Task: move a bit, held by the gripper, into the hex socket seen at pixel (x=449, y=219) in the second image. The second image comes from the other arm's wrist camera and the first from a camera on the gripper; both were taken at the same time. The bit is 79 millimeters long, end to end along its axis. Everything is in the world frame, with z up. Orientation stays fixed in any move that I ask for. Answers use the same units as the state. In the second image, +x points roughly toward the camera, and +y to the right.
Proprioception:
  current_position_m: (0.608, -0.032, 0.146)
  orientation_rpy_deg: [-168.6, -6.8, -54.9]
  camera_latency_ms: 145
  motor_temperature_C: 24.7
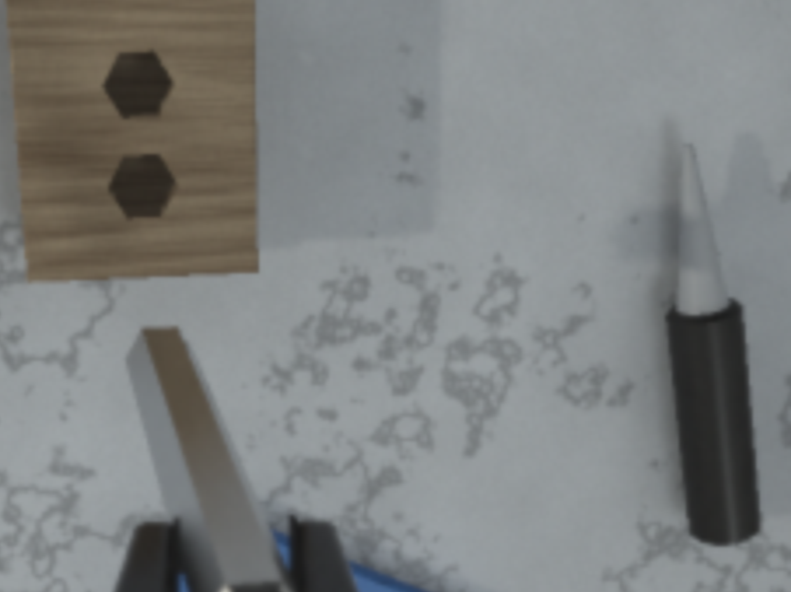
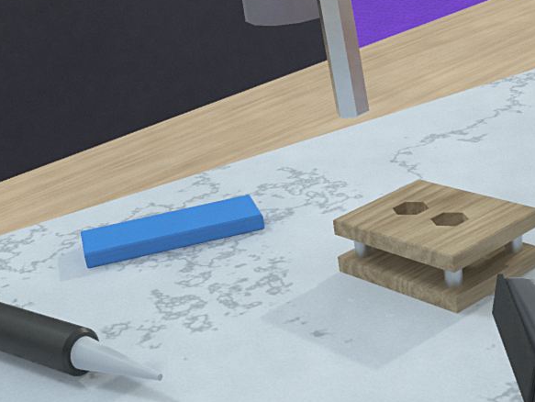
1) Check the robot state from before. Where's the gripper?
(0.608, -0.032, 0.146)
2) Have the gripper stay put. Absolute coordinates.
(0.608, -0.032, 0.146)
